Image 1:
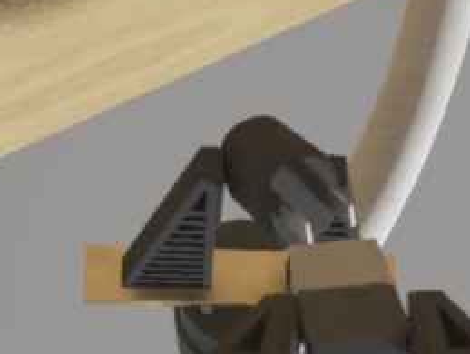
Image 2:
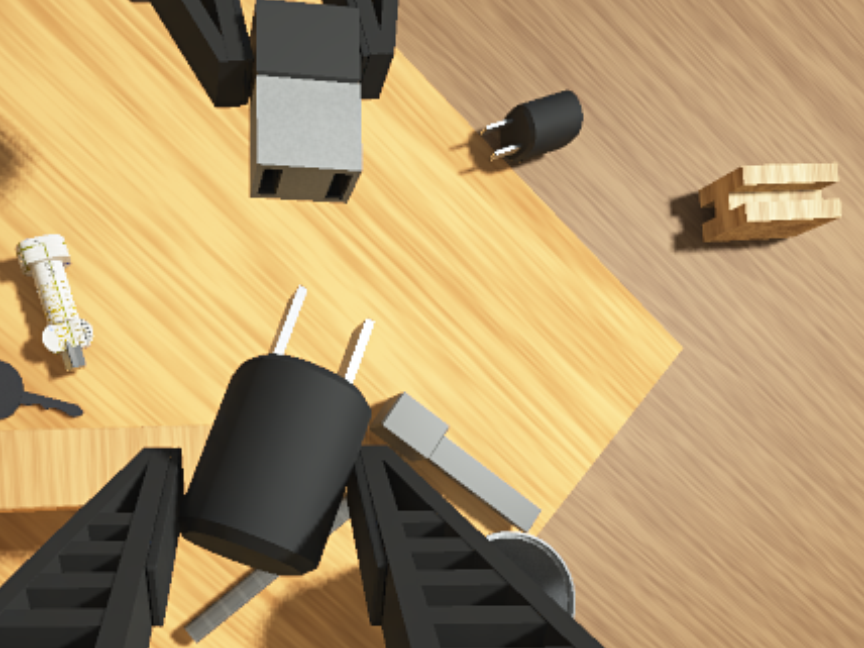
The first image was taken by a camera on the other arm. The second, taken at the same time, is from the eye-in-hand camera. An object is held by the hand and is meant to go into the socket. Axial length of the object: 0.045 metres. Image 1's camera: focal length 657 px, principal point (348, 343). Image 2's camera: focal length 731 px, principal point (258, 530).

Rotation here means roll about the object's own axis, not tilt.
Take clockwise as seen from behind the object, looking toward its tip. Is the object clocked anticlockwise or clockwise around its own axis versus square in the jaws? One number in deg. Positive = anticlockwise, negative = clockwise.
-16.2
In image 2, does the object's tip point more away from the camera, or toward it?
Away
